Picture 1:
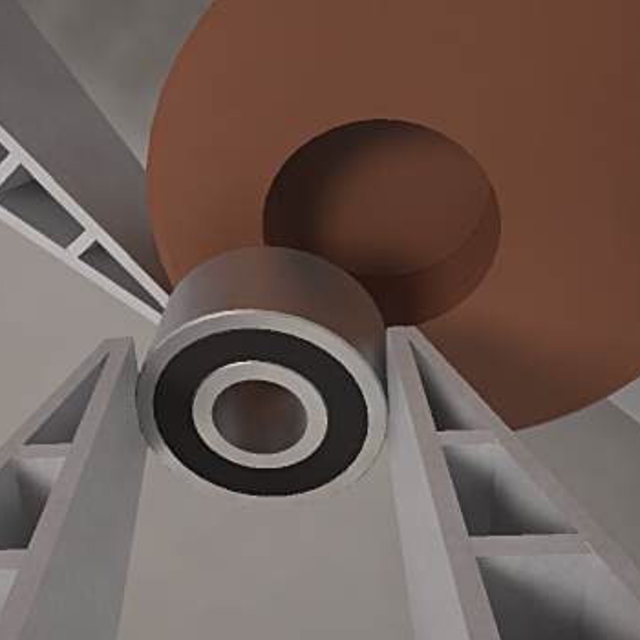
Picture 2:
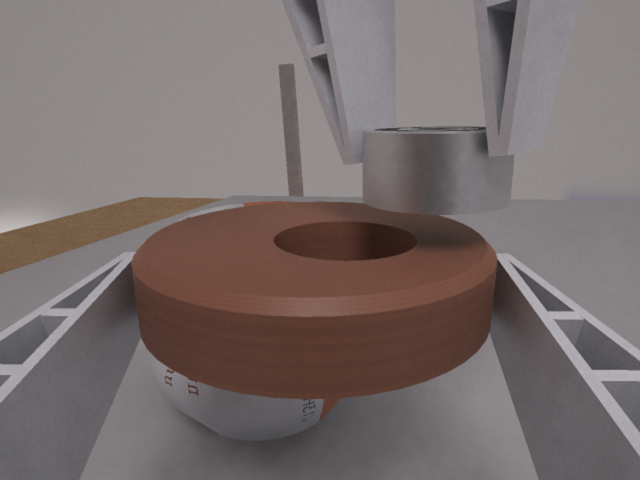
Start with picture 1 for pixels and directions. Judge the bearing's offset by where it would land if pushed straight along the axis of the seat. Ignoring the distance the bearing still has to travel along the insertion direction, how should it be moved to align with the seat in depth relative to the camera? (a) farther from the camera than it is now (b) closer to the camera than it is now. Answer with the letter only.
b
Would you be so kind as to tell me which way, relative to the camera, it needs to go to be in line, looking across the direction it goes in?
Toward the camera
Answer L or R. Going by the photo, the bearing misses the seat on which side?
L
